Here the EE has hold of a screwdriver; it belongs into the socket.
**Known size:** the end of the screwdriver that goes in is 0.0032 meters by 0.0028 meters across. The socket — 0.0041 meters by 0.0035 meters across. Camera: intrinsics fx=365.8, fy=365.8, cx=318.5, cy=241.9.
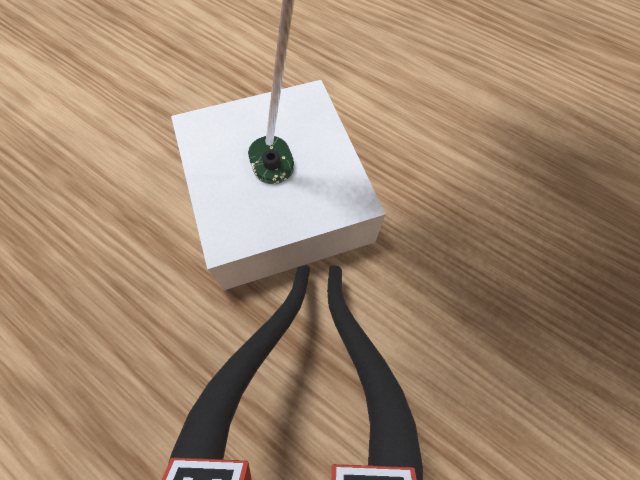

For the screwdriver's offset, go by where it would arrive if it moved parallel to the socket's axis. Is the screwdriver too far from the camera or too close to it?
Too close to the camera, by 1.5 mm.
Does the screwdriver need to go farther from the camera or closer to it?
Farther from the camera, by 1.5 mm.
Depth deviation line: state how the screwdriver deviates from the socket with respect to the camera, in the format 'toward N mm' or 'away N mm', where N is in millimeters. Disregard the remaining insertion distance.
toward 1.5 mm
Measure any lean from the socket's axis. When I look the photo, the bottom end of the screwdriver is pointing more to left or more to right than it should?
left
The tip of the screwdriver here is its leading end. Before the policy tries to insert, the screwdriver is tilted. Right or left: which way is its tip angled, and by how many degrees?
Left, 11.7 degrees
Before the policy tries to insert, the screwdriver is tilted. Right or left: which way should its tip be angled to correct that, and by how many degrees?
Right, 11.7 degrees
